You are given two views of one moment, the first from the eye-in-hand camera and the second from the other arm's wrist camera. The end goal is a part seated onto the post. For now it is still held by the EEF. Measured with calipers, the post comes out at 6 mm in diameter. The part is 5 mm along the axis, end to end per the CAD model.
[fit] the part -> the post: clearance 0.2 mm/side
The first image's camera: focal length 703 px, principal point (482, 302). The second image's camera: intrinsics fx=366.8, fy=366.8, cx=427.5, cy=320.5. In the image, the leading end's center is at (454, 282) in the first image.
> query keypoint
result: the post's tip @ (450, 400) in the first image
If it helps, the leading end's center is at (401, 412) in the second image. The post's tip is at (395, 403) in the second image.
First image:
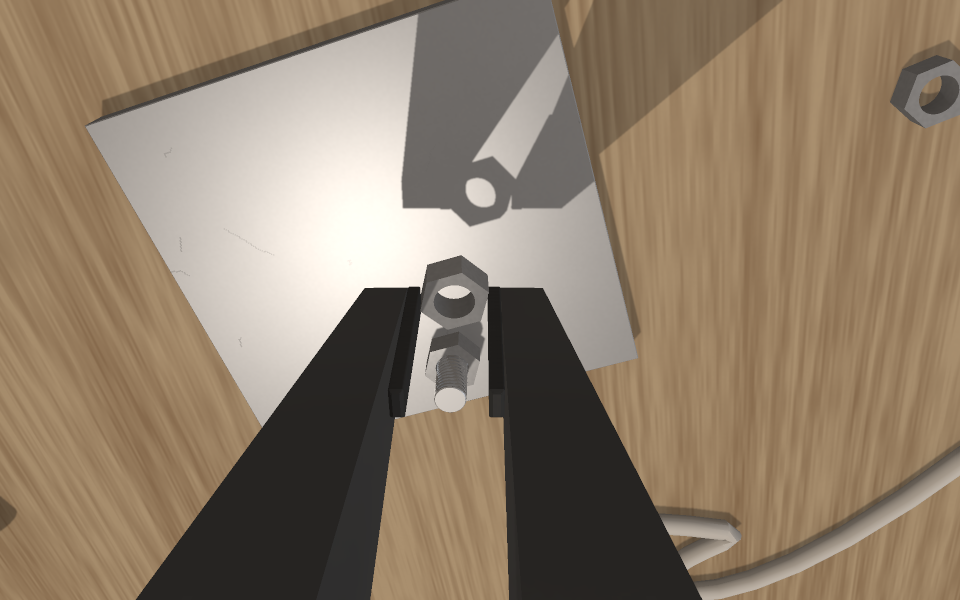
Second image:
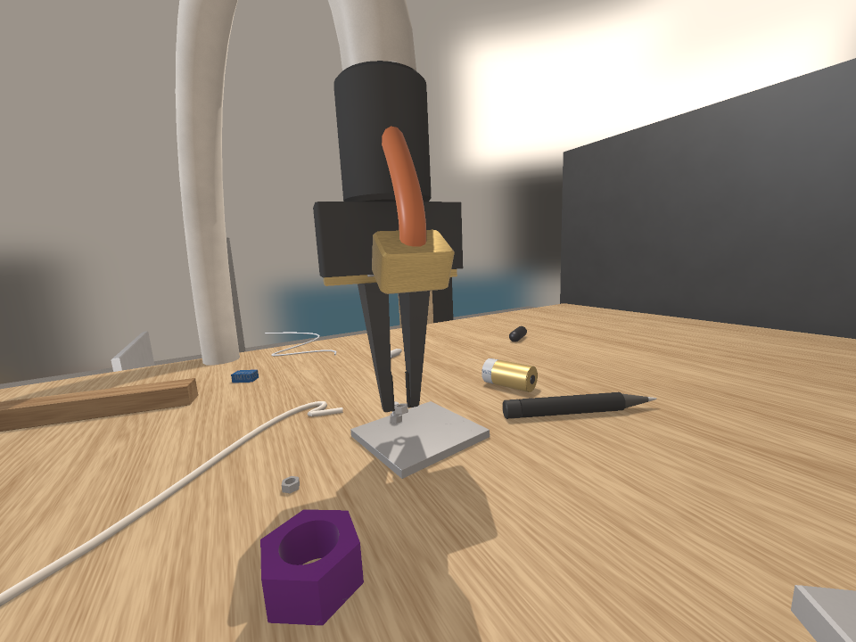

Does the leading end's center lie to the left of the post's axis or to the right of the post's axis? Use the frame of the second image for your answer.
Right
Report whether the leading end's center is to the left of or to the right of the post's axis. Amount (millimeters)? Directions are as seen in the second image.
4.7 mm right
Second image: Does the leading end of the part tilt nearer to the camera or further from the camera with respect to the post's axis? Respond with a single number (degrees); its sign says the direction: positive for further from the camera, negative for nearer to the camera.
-7
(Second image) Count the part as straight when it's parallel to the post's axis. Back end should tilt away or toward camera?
toward
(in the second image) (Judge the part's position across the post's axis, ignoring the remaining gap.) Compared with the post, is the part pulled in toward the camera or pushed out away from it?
Pulled in
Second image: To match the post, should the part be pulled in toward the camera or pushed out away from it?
Pushed out
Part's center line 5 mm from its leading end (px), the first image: (454, 301)
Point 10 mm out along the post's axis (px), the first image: (447, 436)
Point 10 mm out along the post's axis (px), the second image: (394, 391)
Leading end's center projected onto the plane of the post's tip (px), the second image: (402, 415)
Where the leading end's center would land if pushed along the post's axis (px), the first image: (454, 274)
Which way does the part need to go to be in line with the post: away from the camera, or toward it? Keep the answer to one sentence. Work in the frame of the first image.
It needs to go away from the camera.
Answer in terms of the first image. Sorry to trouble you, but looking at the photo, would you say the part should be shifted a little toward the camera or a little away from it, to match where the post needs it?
away
